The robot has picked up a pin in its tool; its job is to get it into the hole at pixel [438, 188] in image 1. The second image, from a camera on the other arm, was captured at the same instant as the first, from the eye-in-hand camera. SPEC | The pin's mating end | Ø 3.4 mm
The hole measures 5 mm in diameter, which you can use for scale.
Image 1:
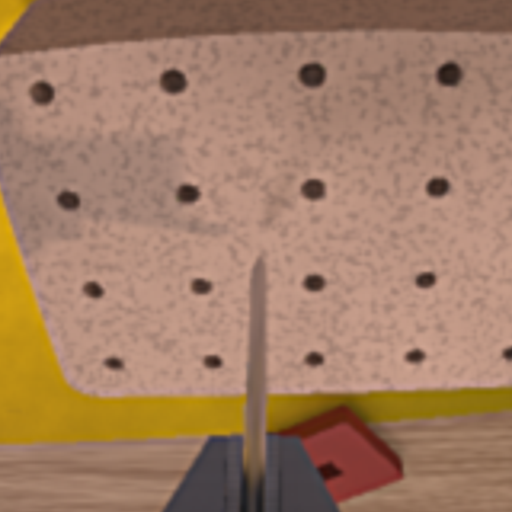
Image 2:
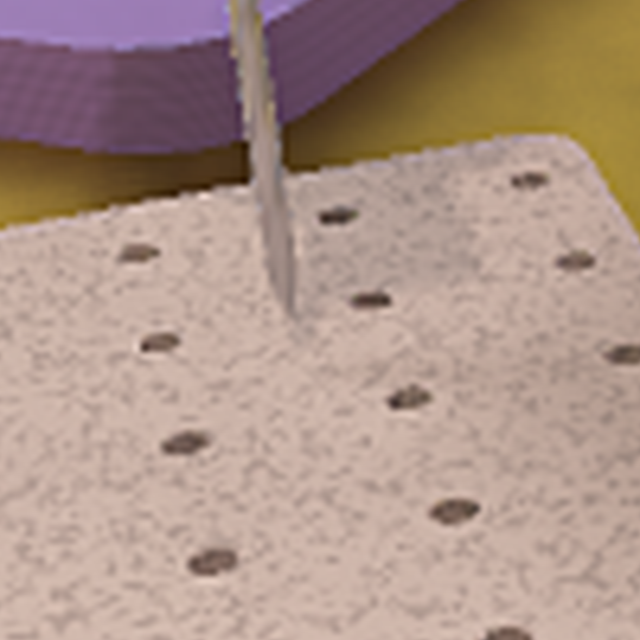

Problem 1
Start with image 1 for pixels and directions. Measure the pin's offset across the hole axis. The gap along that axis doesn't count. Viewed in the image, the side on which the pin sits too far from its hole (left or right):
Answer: Left
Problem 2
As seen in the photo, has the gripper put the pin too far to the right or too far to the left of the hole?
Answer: It has put it too far to the left.
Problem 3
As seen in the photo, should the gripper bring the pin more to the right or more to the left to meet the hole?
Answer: It should bring it more to the right.
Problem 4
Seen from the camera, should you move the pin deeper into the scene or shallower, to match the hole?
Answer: Shallower
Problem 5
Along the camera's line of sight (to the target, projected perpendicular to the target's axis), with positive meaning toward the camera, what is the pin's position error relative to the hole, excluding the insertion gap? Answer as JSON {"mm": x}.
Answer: {"mm": -6}
